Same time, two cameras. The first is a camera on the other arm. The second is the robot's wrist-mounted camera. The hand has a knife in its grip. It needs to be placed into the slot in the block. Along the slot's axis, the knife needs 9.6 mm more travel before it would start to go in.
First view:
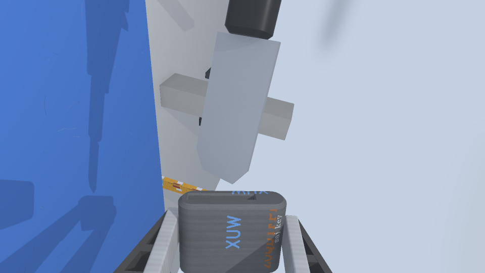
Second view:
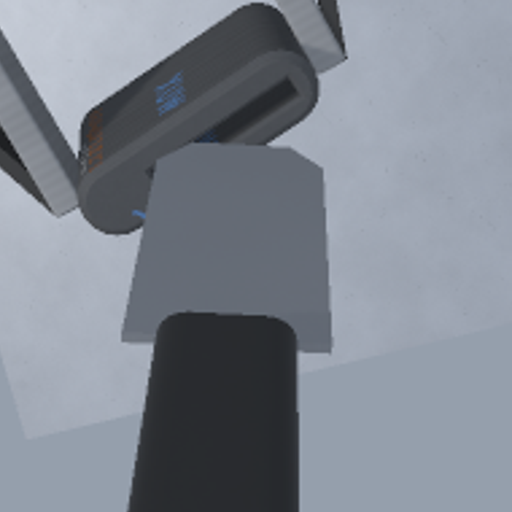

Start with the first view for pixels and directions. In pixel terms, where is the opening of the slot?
(221,196)
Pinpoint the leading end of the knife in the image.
(217,176)
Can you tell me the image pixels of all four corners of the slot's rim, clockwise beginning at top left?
(189,193), (253,194), (254,198), (188,198)
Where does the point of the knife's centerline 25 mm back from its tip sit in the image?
(229,119)
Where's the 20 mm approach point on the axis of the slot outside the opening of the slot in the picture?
(223,153)
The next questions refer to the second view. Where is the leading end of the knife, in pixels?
(241,146)
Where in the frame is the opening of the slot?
(225,134)
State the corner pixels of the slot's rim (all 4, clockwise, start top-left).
(150,171), (288,79), (300,96), (163,188)
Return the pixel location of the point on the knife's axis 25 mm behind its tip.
(235,221)
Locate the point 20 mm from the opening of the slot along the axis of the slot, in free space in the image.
(236,177)
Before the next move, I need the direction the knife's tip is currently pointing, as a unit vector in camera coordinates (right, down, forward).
[0.03, -0.48, 0.88]
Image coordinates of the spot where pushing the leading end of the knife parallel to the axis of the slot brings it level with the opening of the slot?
(235,127)
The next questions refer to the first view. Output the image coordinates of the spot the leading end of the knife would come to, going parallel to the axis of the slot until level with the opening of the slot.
(216,196)
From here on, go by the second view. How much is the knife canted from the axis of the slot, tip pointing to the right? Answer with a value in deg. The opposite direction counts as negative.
9
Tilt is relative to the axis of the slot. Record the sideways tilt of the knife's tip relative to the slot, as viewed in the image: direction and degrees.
Right, 9°
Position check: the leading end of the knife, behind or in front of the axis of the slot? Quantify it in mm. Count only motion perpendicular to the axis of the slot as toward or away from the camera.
1 mm in front
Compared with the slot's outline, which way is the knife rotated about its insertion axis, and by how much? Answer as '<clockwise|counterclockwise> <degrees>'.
clockwise 36
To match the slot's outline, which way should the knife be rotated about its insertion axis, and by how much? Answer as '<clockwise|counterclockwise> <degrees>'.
counterclockwise 36
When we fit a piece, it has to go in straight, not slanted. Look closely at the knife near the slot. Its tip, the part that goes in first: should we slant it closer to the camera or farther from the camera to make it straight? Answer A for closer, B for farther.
B
